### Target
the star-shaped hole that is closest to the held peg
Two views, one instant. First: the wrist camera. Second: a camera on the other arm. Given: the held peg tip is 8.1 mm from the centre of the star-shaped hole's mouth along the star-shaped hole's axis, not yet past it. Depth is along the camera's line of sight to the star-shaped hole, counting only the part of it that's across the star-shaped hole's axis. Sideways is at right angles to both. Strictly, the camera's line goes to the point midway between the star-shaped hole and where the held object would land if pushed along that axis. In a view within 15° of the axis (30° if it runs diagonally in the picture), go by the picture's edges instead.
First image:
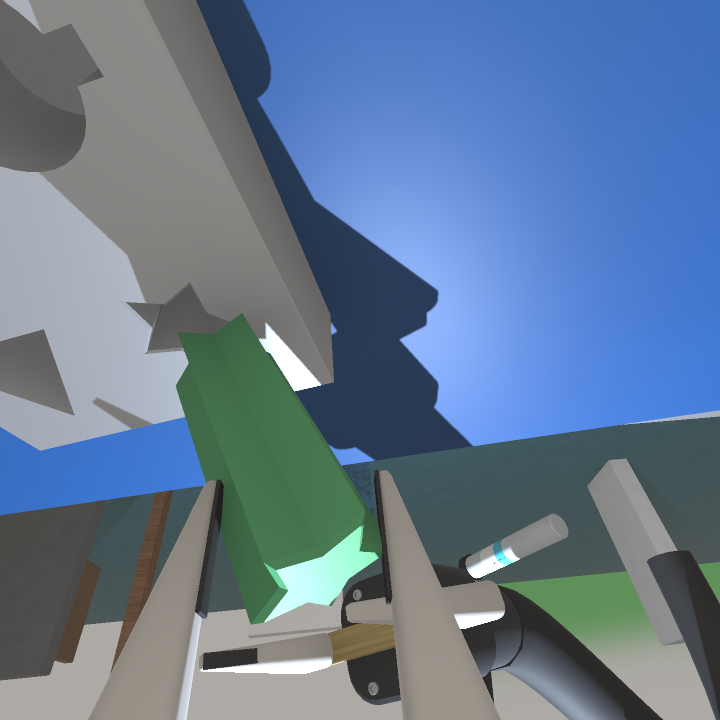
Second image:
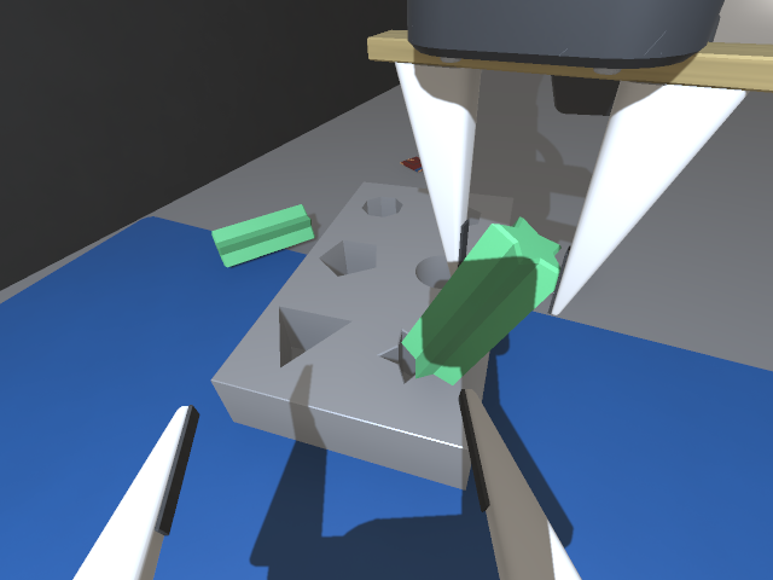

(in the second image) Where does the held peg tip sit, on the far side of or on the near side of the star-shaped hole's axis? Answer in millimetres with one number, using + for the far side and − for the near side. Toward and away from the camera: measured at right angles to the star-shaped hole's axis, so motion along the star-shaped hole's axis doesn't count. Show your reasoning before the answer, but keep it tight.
The second image: tip at (430, 358), star-shaped hole at (414, 353)
The first image: tip at (220, 354), star-shaped hole at (184, 328)
Let g be the gap along the axis, d the offset away from the second image's camera, and s the offset to the right in the second image
s ≈ 7.9 mm
In the second image it looks -2.2 mm out along the axis: 0.64 g + 0.77 d - 0.02 s = -2.2
In the first image it looks 5.1 mm out along the axis: 0.72 g - 0.41 d - 0.56 s = 5.1
Solving: g = 8.0 mm, d = -9.3 mm
=> -9.3

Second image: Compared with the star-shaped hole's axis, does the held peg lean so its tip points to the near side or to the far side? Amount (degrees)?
far side, 3°

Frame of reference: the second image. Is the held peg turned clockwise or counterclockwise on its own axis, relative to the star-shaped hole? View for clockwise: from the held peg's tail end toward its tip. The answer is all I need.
clockwise

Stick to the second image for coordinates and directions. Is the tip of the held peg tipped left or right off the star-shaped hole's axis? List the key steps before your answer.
Tip at (430, 358)
50 mm back along its center line: (488, 293)
If it were straight, that would be at (433, 278)
The difference has a component of 55.0 px right
At about 2.56 px/mm, that's 55.0 / 2.56 = 21.5 mm
Its tail end leans asin(21.5 / 50) = 25° that way, so its tip points left
=> left
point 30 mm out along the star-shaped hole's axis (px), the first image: (163, 404)
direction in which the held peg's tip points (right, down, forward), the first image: [-0.48, -0.54, 0.69]
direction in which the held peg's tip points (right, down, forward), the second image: [-0.38, 0.63, 0.67]
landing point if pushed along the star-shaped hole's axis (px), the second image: (429, 369)
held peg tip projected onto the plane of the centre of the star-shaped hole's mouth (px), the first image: (223, 336)
